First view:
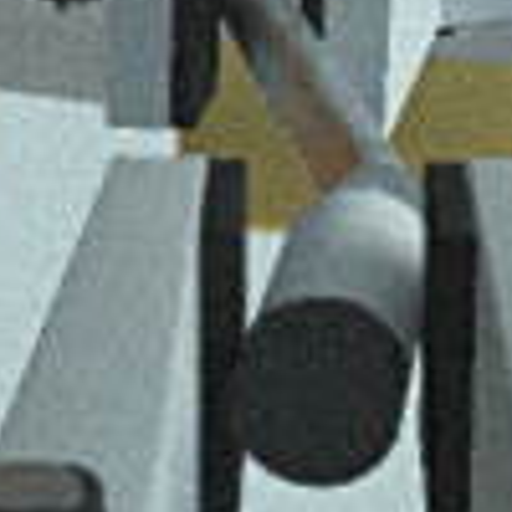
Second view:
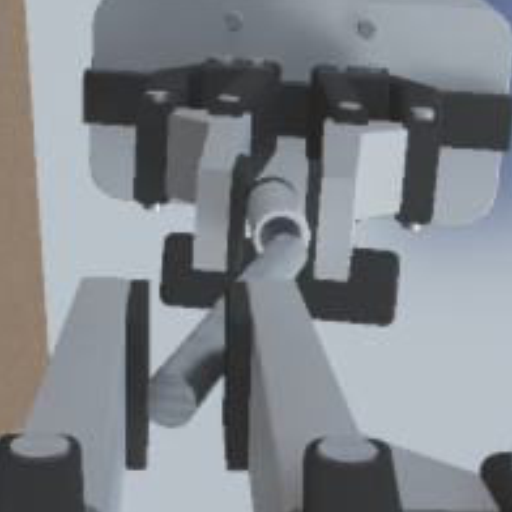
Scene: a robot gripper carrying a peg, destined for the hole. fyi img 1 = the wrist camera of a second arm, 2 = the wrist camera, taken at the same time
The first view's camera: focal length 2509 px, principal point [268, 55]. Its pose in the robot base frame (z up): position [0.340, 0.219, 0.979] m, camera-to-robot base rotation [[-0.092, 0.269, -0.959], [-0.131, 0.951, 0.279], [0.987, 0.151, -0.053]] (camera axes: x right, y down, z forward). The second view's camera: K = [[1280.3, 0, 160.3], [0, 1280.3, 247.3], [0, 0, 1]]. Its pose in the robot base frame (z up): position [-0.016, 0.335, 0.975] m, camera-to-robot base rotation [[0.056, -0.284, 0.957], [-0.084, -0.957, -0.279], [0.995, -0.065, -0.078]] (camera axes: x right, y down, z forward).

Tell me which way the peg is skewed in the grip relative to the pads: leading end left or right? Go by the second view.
Right
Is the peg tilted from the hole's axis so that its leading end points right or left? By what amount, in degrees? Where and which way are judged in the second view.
Right, 15°
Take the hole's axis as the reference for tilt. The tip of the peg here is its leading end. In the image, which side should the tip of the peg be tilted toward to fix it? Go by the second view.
Left
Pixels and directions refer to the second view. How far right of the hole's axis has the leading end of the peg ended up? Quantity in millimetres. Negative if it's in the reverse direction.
0
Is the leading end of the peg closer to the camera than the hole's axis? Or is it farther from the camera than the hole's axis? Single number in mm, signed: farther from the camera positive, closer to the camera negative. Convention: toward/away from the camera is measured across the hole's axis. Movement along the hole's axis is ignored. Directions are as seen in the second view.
0
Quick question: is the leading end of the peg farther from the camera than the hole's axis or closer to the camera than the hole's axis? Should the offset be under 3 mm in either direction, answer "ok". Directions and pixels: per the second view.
ok
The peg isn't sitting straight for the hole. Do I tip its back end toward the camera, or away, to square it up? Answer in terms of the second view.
Away
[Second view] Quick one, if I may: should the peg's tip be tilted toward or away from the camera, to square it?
Toward
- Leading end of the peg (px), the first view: [377, 208]
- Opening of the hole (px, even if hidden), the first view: [358, 258]
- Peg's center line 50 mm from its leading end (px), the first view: [271, 34]
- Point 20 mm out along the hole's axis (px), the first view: [386, 163]
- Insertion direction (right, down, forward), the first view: [-0.13, 0.26, -0.96]
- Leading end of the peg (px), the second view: [287, 253]
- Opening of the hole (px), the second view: [280, 236]
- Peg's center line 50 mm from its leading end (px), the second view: [207, 352]
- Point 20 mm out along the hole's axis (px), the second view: [290, 272]
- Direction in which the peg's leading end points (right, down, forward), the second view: [0.29, -0.24, 0.93]
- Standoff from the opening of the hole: 11 mm
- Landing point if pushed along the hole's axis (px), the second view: [281, 233]
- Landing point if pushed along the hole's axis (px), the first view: [360, 266]
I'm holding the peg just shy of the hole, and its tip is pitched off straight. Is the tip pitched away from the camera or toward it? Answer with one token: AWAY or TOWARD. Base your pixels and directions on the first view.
TOWARD
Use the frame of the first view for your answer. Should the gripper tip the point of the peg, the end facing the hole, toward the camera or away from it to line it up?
Away from it
